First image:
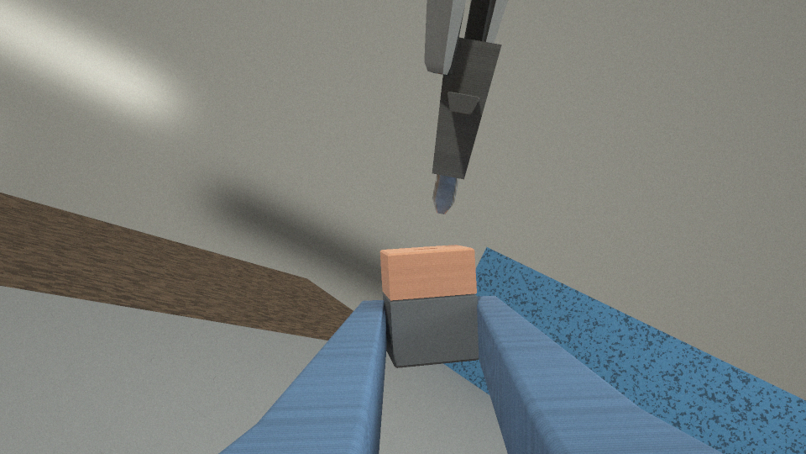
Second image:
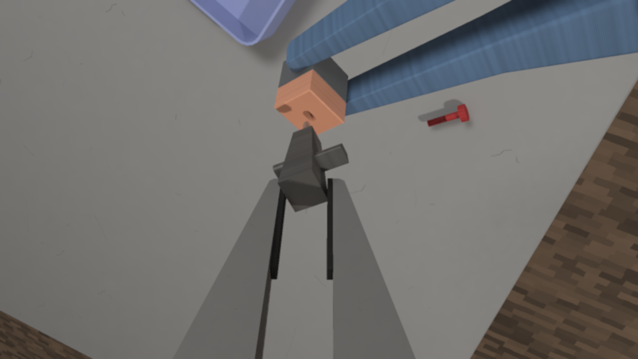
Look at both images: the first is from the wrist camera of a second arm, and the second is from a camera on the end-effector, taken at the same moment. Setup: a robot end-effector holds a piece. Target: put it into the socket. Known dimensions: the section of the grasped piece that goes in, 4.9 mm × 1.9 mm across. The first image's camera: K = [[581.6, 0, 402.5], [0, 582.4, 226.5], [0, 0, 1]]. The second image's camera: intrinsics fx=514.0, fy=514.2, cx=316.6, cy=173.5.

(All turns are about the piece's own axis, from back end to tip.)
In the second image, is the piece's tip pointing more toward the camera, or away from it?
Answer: Away
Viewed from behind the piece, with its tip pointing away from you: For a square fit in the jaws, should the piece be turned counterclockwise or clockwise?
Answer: Clockwise
